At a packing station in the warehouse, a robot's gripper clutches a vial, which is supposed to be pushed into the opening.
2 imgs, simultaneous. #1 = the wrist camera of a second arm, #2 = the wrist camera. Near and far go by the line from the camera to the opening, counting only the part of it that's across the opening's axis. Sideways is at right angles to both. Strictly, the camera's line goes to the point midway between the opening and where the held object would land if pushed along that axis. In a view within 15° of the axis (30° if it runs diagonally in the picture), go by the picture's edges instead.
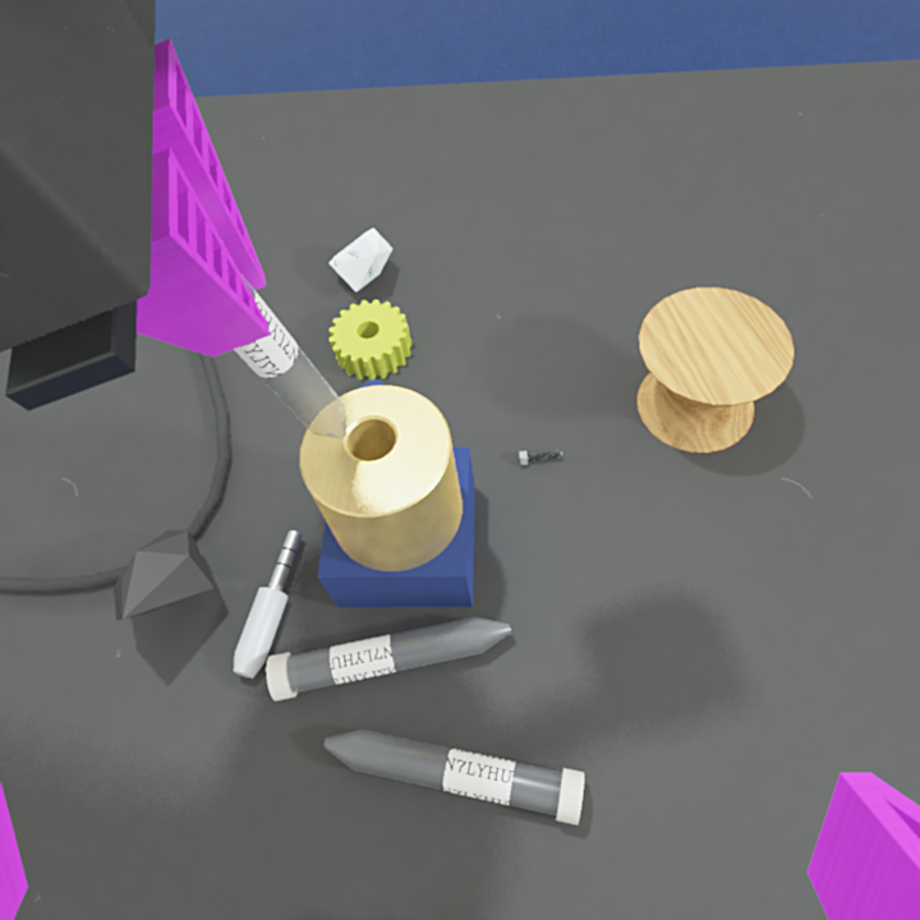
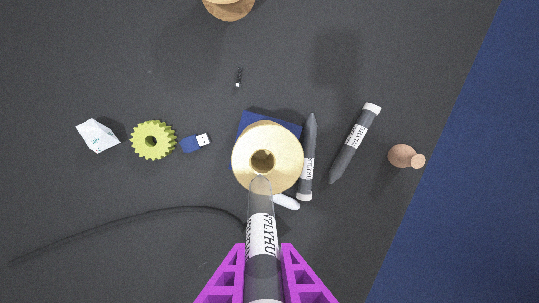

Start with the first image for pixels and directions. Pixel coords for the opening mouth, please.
x=370, y=438
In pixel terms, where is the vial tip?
x=341, y=434
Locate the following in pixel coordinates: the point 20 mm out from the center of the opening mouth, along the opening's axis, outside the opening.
x=359, y=407
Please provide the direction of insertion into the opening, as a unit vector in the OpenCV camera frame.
[0.08, 0.51, 0.86]
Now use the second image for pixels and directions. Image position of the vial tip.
x=259, y=176
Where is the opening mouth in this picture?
x=262, y=162
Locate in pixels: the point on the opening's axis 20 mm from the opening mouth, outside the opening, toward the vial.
x=263, y=170
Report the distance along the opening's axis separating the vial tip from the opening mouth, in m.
0.0036 m
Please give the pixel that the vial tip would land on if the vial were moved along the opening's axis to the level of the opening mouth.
x=259, y=174
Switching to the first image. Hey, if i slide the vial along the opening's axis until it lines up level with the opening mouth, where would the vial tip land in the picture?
x=343, y=439
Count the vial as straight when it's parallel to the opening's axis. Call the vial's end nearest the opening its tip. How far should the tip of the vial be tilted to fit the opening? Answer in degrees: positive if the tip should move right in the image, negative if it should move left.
-11°
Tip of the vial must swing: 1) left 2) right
1
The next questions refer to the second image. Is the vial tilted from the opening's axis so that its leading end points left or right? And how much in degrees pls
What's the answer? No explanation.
Right, 1°
